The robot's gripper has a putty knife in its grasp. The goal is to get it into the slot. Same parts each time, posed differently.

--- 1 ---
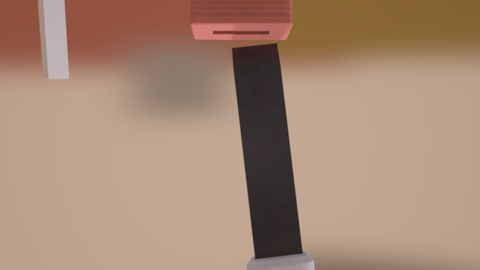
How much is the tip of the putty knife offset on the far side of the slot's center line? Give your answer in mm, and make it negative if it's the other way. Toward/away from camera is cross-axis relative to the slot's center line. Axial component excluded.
11.7

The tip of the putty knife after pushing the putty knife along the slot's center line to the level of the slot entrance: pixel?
(254, 42)

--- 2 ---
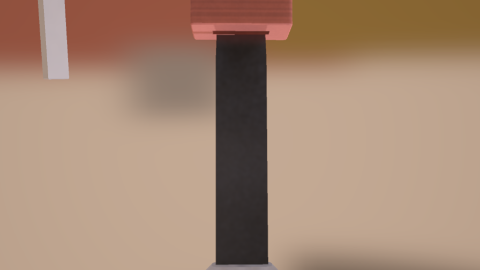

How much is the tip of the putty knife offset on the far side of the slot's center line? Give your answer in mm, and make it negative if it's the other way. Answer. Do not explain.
-0.2

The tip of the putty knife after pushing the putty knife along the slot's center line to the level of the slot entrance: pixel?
(240, 32)

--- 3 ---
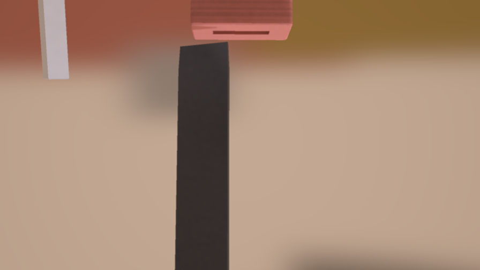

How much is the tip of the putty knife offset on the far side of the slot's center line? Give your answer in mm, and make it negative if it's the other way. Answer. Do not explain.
-2.9

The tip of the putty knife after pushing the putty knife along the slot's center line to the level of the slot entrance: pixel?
(204, 29)

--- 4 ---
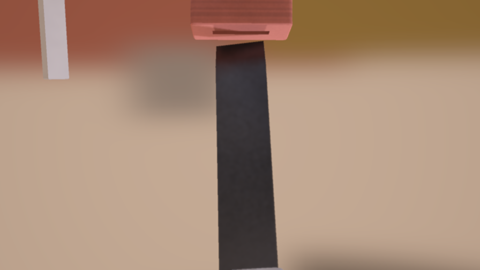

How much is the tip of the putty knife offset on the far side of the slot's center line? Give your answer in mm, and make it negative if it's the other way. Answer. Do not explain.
3.2

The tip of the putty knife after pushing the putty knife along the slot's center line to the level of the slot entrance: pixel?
(239, 35)

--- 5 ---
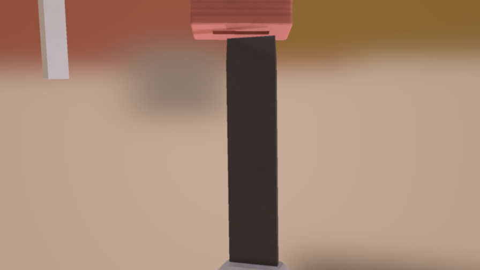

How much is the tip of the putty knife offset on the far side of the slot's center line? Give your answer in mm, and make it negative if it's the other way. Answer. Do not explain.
-3.8

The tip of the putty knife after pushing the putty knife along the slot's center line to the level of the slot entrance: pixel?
(250, 29)

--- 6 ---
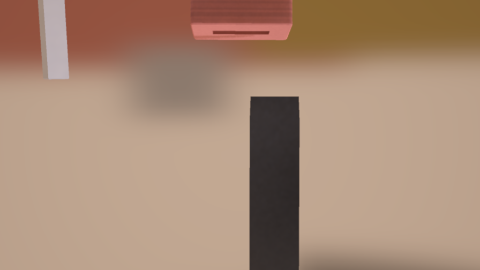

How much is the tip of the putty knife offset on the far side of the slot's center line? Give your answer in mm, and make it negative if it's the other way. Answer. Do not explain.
3.8

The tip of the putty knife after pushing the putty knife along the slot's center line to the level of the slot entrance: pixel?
(274, 35)
